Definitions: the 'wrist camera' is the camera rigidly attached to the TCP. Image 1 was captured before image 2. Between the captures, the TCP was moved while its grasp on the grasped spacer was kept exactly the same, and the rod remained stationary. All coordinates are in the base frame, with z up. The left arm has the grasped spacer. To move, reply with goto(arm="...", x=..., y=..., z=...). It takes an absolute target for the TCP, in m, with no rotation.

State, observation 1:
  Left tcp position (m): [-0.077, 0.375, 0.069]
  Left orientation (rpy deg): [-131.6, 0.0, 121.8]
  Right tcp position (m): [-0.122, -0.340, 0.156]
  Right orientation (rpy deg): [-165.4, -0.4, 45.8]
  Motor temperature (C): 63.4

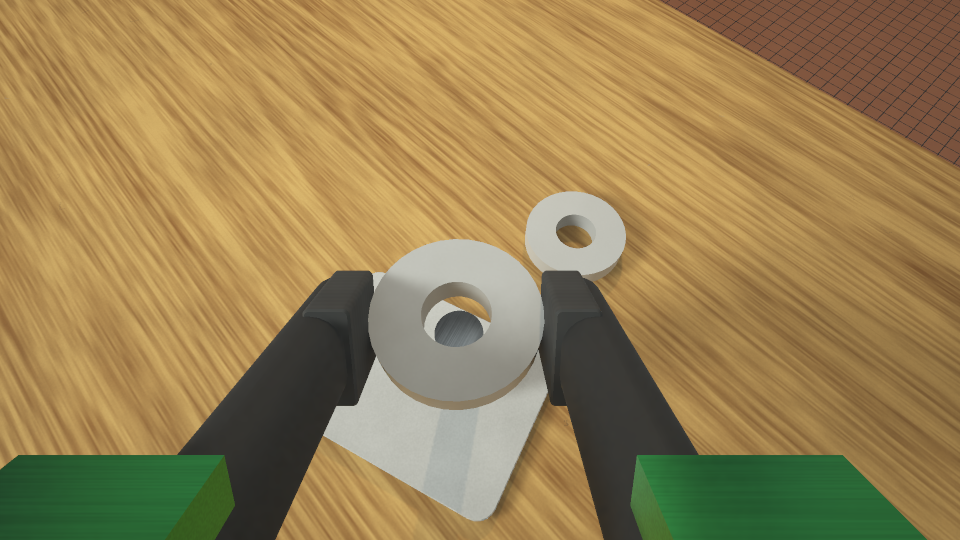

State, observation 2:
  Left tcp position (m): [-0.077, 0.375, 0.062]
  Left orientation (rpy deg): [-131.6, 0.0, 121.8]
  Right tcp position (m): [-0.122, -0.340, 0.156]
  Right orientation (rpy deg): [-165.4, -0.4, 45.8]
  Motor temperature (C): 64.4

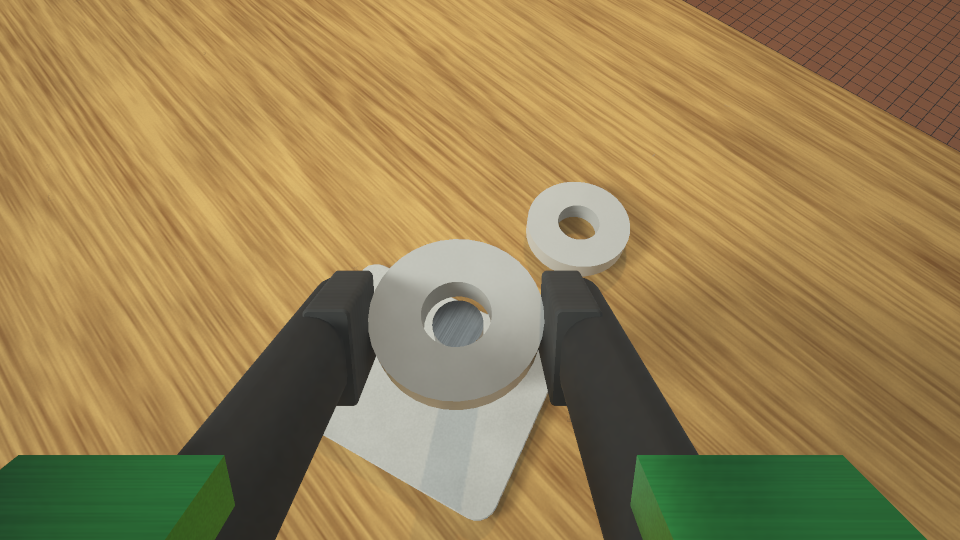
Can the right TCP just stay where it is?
goto(arm="right", x=-0.122, y=-0.340, z=0.156)
